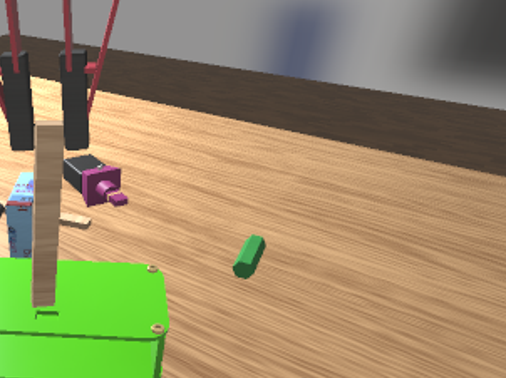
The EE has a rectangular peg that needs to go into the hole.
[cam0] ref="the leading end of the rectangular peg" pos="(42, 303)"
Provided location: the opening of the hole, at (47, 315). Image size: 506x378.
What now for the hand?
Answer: Swing the rectangular peg's top 4 degrees left, pivoting on its bottom. Roll it 16 degrees clockwise, as seen from its top. Move the rectangular peg 1.7 mm right and 4.6 mm away from the camera. Then slide it straight in.

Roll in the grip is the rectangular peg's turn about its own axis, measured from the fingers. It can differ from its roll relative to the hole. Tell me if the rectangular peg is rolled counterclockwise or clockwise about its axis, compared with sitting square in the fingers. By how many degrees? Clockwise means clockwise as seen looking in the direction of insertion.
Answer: Unclear from this view: somewhere between 3 degrees clockwise and 26 degrees counterclockwise. I'd look again from closer, or from another side.

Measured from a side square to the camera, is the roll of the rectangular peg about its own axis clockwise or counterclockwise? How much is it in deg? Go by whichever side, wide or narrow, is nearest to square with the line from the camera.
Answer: Hard to tell from this view: probably between 14 degrees clockwise and 14 degrees counterclockwise. A closer look or another angle would help.

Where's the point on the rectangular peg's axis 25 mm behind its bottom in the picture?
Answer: (44, 256)

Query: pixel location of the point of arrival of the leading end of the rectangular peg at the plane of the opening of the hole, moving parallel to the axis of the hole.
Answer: (43, 322)

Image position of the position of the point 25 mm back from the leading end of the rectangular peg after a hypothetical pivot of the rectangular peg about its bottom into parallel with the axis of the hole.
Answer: (40, 255)
